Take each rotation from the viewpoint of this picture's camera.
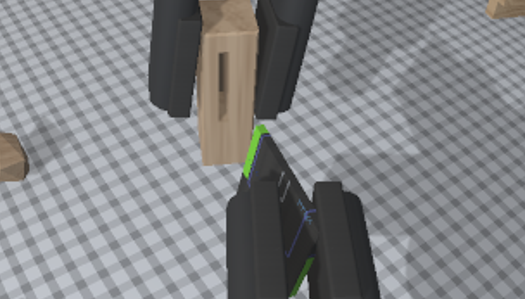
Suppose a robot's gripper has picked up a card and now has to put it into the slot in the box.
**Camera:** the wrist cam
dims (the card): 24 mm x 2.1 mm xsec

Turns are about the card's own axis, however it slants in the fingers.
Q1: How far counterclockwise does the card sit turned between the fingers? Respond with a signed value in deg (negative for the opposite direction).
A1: -11
